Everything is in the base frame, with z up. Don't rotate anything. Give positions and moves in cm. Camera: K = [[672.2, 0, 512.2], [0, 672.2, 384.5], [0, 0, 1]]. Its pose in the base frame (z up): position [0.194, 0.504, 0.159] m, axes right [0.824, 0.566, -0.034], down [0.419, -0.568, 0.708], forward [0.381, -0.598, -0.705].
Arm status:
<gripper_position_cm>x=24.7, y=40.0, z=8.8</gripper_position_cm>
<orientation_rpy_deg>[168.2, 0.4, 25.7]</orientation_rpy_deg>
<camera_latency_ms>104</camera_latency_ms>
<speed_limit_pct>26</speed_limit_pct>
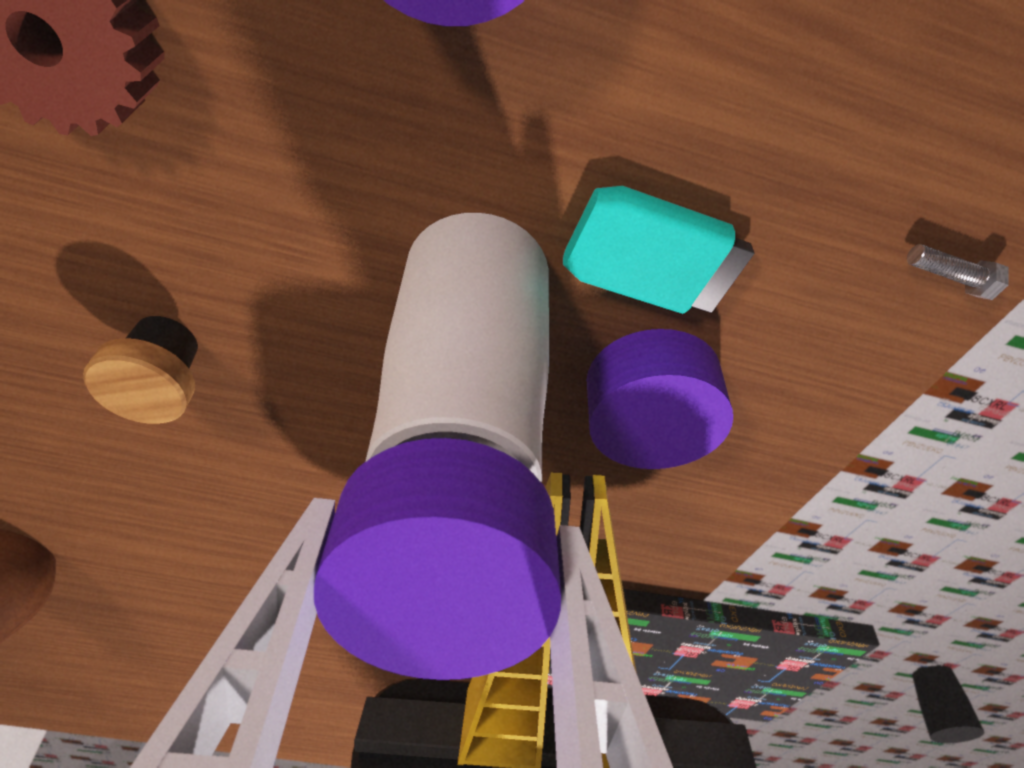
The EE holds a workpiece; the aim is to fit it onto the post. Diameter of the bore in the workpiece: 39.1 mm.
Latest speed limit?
26%
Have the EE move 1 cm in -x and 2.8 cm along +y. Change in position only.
x=-1.0, y=2.8, z=0.0
